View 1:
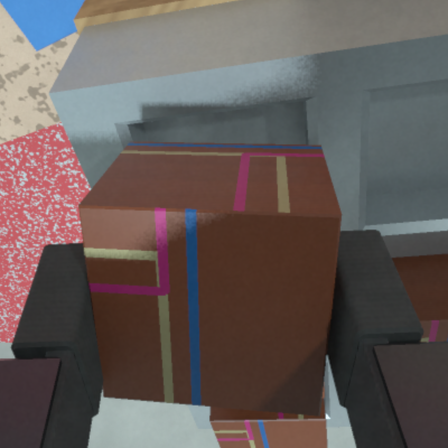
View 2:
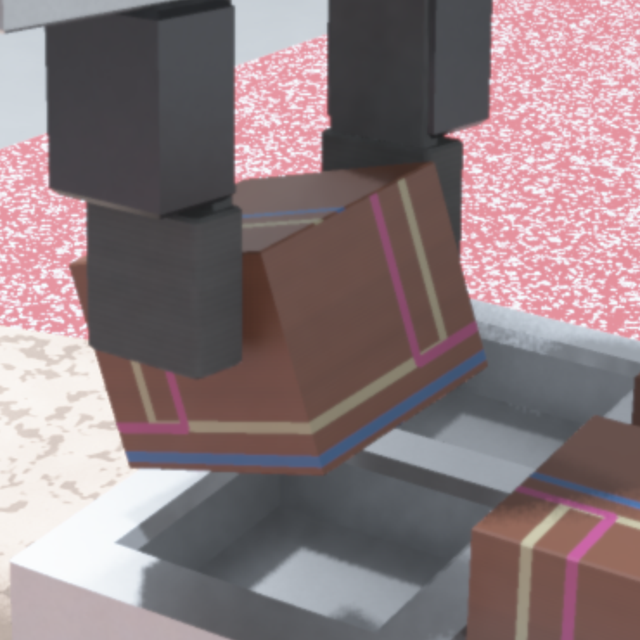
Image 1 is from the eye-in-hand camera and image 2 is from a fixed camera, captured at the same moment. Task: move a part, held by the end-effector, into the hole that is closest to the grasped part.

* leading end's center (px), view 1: (223, 227)
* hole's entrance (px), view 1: (227, 186)
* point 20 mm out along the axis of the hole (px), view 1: (225, 250)
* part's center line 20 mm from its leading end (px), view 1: (214, 280)
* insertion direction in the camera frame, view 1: [0.07, -0.68, 0.73]
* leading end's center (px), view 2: (309, 418)
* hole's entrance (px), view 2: (322, 519)
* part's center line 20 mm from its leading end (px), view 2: (272, 285)
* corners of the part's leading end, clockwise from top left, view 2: (129, 470), (297, 369), (488, 367), (324, 476)
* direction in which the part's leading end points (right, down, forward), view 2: [0.26, 0.95, 0.19]
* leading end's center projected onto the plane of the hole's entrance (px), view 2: (308, 515)
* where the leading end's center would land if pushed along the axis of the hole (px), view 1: (225, 179)
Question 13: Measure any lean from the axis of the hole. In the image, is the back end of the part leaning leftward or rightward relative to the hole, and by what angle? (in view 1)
Leftward, 4°
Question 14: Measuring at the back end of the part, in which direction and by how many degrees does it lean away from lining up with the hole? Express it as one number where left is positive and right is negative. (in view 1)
+4°
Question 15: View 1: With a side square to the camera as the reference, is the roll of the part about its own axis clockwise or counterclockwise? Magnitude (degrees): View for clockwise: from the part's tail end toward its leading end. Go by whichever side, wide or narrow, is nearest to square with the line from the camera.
counterclockwise, 9°
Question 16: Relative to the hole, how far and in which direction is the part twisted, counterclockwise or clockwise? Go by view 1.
It's twisted 8° clockwise.
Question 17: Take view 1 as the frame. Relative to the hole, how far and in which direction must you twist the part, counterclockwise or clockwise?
Twist it 8° counterclockwise.
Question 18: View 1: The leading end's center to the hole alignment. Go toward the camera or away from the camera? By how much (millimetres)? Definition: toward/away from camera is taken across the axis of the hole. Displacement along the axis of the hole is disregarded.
away, 2.2 mm
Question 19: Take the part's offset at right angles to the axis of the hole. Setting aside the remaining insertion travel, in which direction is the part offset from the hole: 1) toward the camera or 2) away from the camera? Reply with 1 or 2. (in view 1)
1
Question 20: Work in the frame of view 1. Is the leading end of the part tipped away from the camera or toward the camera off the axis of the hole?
away
